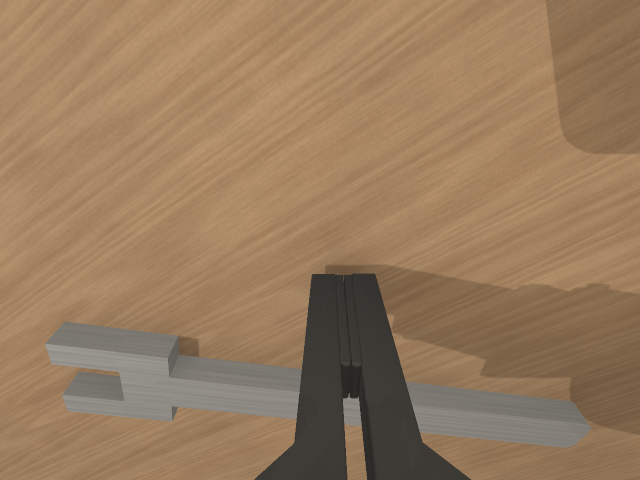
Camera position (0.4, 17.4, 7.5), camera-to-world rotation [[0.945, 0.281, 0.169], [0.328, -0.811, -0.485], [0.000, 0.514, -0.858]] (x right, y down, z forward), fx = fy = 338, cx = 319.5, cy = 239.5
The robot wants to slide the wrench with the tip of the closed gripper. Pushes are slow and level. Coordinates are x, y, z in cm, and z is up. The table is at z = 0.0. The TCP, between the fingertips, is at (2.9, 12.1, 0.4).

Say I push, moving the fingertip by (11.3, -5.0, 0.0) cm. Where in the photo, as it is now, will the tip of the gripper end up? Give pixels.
(564, 458)

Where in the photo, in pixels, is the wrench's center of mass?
(314, 396)

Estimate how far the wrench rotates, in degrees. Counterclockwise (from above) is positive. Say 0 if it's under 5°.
-14

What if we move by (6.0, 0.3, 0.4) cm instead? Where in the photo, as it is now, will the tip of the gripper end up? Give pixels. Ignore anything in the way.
(546, 347)

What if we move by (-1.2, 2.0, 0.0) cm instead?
(327, 214)
